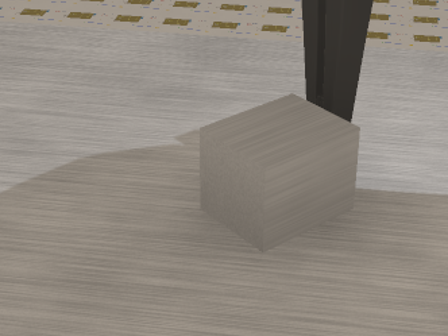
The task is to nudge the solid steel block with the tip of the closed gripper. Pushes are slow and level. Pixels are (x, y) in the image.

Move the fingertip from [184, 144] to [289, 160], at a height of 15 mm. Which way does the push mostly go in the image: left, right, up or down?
right

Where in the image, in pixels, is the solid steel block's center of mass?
[278, 169]

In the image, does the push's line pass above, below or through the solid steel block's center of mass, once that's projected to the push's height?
Above it

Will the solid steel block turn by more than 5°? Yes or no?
Yes
